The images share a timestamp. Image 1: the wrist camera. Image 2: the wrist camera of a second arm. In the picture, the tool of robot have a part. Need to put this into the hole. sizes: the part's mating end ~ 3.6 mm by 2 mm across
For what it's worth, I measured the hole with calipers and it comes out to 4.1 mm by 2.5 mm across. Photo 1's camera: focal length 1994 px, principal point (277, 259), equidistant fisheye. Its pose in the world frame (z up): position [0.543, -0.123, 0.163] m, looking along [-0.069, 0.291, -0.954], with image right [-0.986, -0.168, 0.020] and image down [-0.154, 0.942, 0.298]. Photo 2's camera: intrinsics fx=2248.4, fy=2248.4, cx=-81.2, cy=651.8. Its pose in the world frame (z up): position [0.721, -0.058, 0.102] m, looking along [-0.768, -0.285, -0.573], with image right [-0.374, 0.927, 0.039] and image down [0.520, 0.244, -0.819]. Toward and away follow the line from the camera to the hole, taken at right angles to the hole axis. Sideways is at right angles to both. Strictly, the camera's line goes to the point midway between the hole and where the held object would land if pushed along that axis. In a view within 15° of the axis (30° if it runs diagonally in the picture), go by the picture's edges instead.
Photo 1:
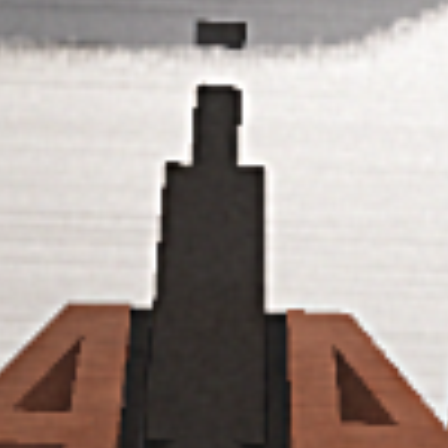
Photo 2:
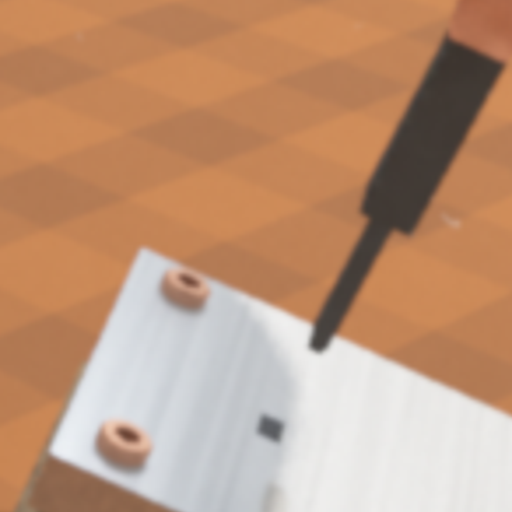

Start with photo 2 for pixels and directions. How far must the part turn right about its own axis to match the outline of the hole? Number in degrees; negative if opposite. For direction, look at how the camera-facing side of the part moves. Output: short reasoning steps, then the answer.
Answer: Across its tip, its midline runs from (308, 343) to (321, 349)
Matched to the hole, that would run from (308, 343) to (321, 349)
So it's rolled about 0°
=> 0
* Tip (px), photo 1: (218, 91)
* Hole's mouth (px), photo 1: (220, 34)
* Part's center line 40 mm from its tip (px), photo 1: (205, 416)
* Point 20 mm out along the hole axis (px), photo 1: (215, 163)
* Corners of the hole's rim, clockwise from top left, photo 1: (195, 20), (246, 22), (244, 48), (195, 46)
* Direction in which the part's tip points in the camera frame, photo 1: [0.00, -0.57, 0.82]
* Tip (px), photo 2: (315, 346)
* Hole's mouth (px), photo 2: (270, 428)
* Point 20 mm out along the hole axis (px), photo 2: (368, 247)
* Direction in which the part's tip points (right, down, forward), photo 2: [-0.33, 0.73, 0.60]
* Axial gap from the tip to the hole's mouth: 9.4 mm
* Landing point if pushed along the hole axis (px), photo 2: (270, 428)
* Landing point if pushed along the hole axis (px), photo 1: (220, 34)
